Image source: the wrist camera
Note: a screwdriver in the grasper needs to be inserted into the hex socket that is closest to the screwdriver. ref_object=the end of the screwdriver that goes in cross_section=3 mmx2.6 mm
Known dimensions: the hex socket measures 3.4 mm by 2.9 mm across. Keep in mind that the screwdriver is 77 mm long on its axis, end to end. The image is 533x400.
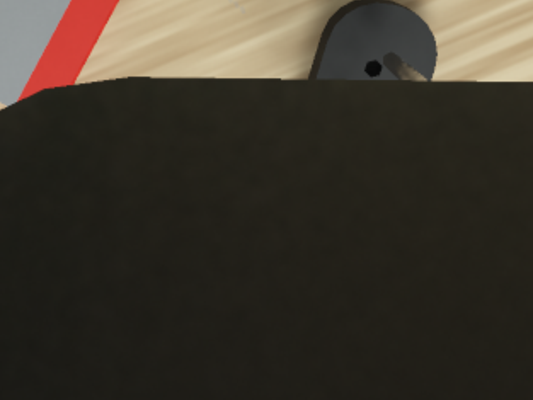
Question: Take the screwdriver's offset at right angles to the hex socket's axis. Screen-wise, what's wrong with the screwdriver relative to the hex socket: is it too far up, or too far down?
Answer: It's too far up on the screen.
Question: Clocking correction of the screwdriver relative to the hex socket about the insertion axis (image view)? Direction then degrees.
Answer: CW 14.5 deg
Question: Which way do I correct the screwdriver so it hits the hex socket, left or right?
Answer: left
